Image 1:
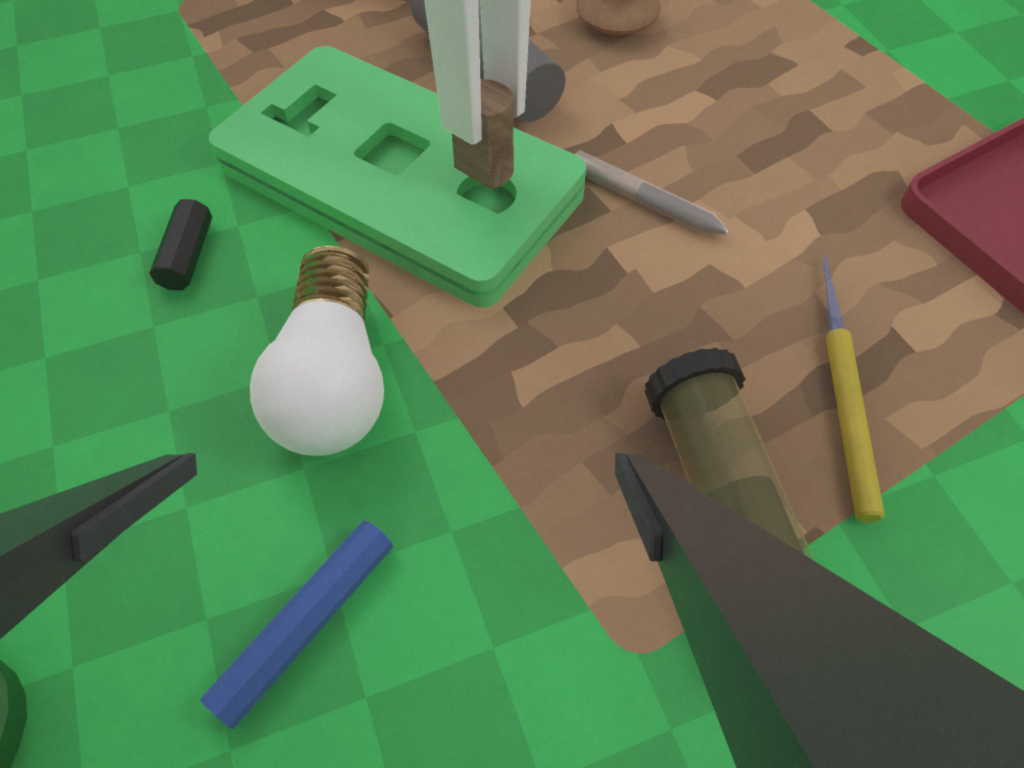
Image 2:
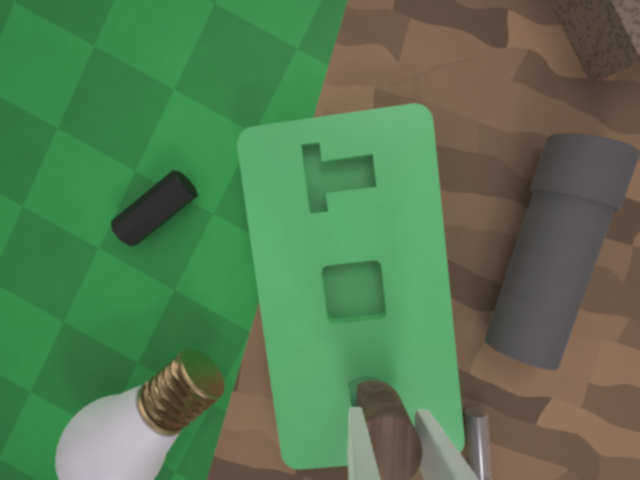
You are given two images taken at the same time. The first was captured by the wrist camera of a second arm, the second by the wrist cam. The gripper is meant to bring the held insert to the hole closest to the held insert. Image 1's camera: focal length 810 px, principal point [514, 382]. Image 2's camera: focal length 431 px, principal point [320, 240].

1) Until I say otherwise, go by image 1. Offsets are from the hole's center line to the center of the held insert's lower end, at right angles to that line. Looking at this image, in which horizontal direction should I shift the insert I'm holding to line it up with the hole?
To the right.
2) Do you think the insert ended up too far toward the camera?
No
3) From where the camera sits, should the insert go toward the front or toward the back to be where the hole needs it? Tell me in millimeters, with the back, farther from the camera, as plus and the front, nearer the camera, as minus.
-3 mm
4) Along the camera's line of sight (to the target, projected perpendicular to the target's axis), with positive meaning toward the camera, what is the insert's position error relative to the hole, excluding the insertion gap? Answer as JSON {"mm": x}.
{"mm": -3}
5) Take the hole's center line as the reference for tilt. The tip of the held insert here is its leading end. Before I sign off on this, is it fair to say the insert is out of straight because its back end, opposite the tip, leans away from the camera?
Yes
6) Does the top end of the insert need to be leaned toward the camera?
Yes
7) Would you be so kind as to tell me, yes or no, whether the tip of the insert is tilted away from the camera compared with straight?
No
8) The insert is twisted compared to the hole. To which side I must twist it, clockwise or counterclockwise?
Counterclockwise
